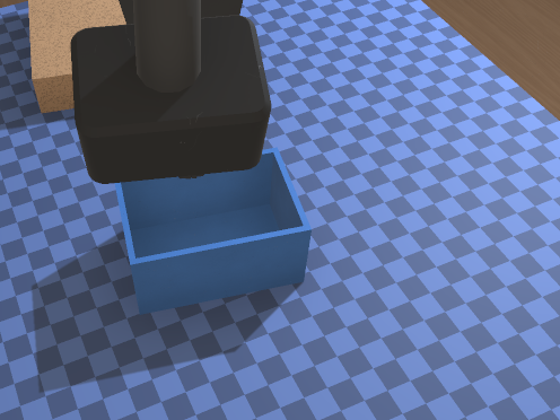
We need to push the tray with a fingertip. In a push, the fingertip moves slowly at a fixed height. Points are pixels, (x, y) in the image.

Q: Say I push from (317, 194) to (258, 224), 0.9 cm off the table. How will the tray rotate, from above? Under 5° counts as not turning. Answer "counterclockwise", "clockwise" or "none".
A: none
